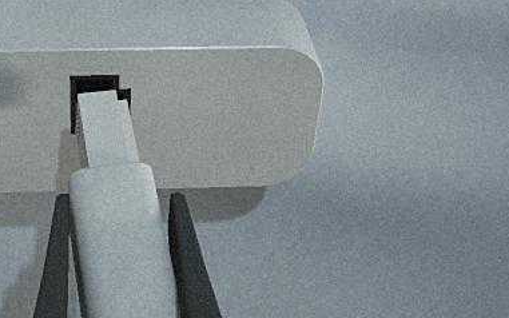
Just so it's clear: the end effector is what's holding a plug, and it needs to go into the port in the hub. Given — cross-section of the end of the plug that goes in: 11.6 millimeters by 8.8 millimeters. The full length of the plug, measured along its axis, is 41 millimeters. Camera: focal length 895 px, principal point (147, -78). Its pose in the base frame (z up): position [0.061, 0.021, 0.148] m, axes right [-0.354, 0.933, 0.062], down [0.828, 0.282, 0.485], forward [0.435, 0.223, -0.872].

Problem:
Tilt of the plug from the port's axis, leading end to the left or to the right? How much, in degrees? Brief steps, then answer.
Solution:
Leading end at (94, 110)
30 mm back along its center line: (123, 274)
If it were straight, that would be at (97, 246)
The difference has a component of 26.3 px to the right
At about 6.66 px/mm, that's 26.3 / 6.66 = 3.9 mm
Its rear end leans asin(3.9 / 30) = 7° that way, so its leading end points to the left
Answer: left, 7°

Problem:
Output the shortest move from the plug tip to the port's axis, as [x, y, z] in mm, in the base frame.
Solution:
[6.0, 2.1, 0.0]

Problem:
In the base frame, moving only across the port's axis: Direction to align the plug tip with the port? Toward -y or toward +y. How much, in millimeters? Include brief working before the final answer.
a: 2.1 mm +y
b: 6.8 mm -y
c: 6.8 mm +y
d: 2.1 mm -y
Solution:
Move to the right ≈ 0.0 mm, along [-0.34, 0.94, 0.00]
Move away from the viewer ≈ 6.3 mm, along [0.94, 0.34, 0.00]
y: 0.0 × 0.94 + 6.3 × 0.34 = 2.1 mm
Answer: a

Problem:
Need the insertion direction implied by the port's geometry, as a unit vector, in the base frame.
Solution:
[0.00, 0.00, -1.00]

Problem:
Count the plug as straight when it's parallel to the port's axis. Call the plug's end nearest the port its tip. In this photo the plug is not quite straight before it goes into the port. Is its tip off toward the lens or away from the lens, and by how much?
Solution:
Toward the lens, 16°

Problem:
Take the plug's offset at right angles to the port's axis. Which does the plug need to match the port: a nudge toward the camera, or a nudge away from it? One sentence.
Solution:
It needs a nudge away from the camera.

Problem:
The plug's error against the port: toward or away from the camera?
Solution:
Toward
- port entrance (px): (94, 104)
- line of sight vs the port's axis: 40°
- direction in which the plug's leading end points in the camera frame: [-0.19, -0.70, 0.69]
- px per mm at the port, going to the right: 5.3
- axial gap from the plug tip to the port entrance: 8.8 mm
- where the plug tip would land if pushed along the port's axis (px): (94, 78)
